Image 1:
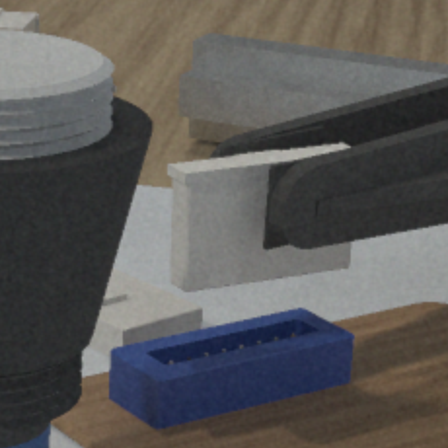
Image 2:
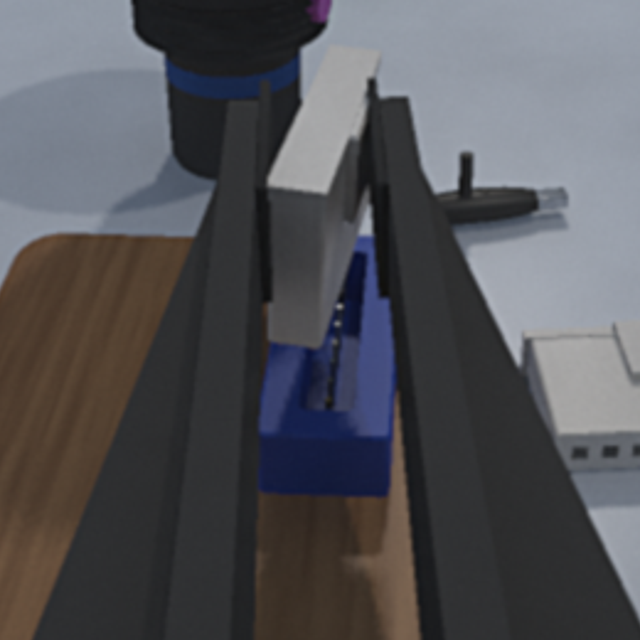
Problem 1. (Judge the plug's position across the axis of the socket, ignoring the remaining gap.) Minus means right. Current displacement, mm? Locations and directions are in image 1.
-4.3 mm

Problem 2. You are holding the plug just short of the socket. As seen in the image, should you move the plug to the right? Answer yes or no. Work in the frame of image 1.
No

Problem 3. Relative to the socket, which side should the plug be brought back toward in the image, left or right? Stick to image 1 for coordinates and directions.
Left

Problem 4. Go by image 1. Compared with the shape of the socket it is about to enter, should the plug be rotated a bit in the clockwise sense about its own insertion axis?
No

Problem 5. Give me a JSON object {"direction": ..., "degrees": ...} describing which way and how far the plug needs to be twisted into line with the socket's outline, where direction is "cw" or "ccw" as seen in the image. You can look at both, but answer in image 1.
{"direction": "ccw", "degrees": 7}

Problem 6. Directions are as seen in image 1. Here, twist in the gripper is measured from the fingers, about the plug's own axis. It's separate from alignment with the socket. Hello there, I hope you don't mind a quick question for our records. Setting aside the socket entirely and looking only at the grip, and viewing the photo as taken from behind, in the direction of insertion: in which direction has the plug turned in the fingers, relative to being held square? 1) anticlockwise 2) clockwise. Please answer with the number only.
2

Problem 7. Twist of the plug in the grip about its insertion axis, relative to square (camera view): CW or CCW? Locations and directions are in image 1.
CW

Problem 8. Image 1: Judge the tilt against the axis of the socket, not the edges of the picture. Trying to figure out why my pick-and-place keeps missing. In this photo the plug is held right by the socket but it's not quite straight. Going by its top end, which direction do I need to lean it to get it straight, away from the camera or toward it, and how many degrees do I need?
Toward the camera, 2°

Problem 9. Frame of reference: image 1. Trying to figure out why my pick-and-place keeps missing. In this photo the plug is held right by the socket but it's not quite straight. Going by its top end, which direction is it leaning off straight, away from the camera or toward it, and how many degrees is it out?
Away from the camera, 2°

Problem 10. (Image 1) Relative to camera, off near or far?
Far

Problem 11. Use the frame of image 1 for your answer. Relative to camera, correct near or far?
Near

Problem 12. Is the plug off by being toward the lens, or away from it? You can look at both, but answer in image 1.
Away from the lens, 1.8 mm.
